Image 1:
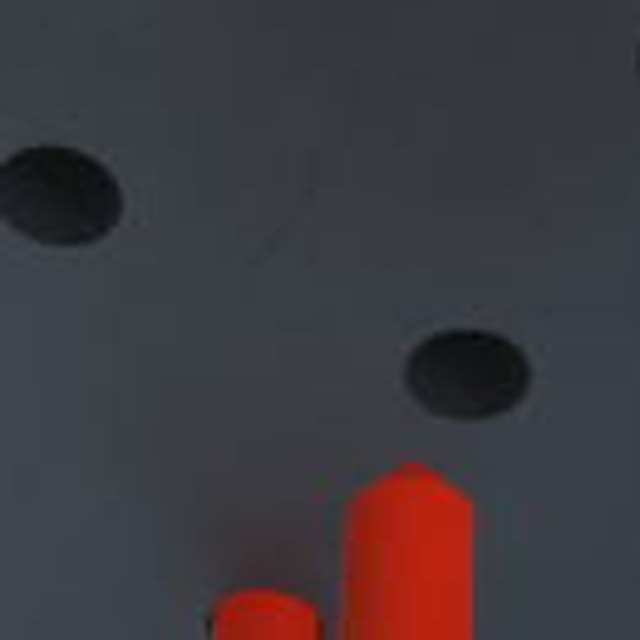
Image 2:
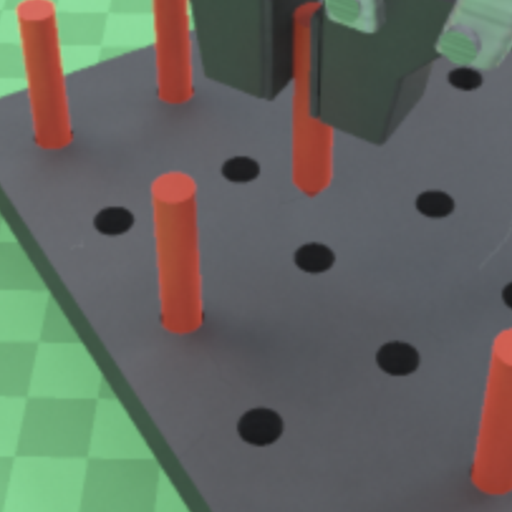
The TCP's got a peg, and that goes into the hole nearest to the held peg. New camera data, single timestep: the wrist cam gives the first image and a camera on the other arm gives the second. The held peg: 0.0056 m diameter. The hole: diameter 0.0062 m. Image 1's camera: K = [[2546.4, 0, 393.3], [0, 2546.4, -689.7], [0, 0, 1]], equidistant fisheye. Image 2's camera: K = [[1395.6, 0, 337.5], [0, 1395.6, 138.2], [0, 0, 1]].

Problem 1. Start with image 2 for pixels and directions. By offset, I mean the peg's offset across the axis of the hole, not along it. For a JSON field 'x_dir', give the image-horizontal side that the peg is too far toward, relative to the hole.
left
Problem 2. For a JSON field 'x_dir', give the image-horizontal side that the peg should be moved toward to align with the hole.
right
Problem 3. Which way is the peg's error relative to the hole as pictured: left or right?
Left
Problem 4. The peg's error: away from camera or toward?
Away from the camera.
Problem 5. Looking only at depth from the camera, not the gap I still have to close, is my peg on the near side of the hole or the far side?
It's on the far side.
